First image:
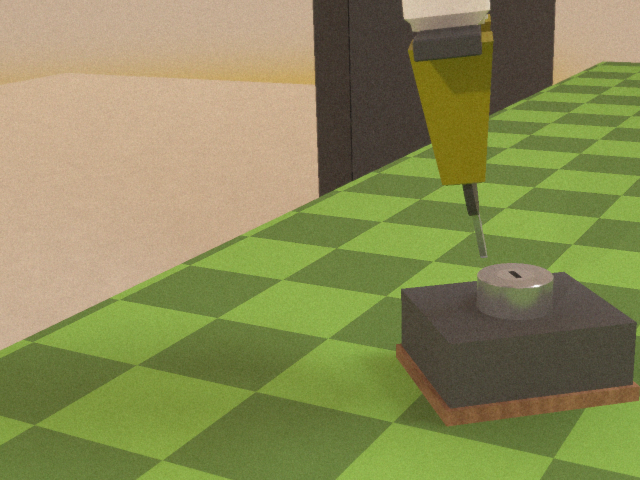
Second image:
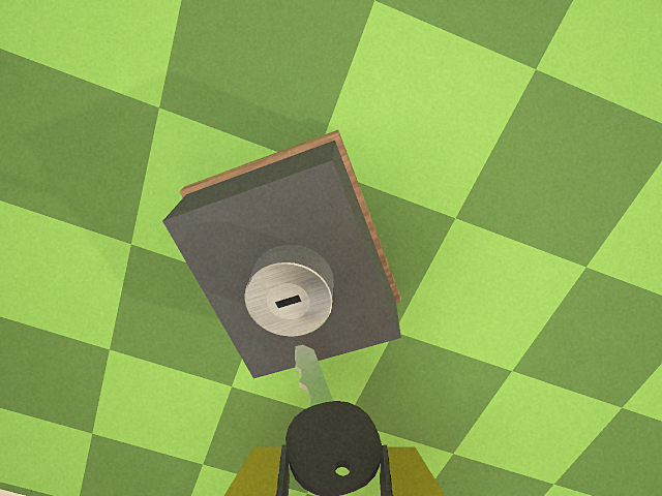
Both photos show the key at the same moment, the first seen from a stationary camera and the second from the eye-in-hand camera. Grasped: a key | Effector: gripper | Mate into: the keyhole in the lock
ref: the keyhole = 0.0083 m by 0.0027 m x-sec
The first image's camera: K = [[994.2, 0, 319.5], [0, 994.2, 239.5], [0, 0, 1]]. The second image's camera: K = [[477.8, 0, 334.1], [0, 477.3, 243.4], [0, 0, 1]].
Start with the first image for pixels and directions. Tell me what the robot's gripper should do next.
Swing the key's tail end 9° right and 21° away from the camera, pivoting on its leading end. Roll it 21° counterclockwise, as seen from its tail end. Shift the key 11.7 mm right and 4.4 mm away from the camera. Then guide it straight in.
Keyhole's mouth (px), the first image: (515, 274)
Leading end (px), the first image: (484, 255)
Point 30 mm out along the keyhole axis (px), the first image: (517, 198)
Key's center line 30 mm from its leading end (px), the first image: (471, 191)
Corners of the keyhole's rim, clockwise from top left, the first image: (507, 271), (514, 270), (522, 277), (516, 278)
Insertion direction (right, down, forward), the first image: [0.03, 0.96, 0.29]
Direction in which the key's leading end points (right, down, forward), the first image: [0.25, 0.78, 0.57]
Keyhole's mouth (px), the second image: (288, 301)
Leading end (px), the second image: (299, 348)
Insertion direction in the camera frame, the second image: [0.03, -0.44, 0.89]
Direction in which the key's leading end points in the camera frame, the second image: [-0.31, -0.57, 0.76]
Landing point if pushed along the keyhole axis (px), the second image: (301, 331)
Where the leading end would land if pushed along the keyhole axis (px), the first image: (483, 277)
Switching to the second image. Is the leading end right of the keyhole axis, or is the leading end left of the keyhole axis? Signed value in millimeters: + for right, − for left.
6.2
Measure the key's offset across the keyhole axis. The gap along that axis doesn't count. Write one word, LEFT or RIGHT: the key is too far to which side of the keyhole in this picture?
RIGHT
